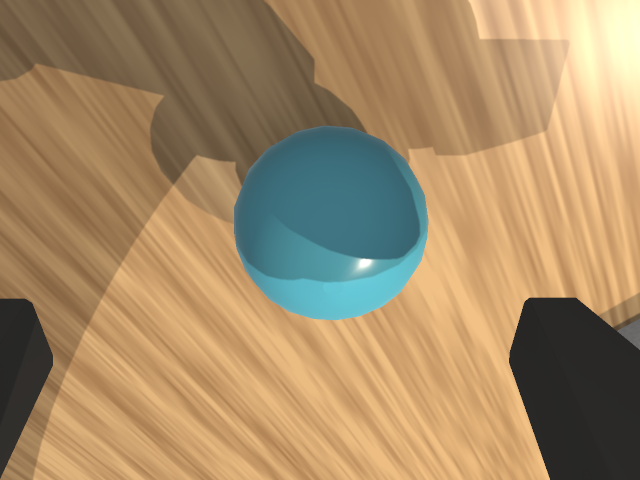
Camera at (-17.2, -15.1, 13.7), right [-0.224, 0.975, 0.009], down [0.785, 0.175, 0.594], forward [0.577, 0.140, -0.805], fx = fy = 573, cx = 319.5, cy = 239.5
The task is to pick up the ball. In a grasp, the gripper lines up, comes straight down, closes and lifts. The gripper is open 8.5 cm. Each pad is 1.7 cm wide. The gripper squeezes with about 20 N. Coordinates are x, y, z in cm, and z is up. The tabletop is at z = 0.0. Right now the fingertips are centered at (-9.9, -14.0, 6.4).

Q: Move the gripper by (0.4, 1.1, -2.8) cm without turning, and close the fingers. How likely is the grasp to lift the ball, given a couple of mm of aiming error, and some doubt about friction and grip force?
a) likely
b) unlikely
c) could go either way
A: c

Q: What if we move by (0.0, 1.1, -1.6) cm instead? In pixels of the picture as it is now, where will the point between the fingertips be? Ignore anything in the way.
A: (336, 279)

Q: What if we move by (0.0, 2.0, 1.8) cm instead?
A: (398, 431)

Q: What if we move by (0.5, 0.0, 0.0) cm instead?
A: (275, 348)

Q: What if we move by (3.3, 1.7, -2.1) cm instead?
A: (328, 372)

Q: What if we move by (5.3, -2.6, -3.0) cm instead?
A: (154, 371)

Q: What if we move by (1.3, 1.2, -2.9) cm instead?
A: (325, 286)
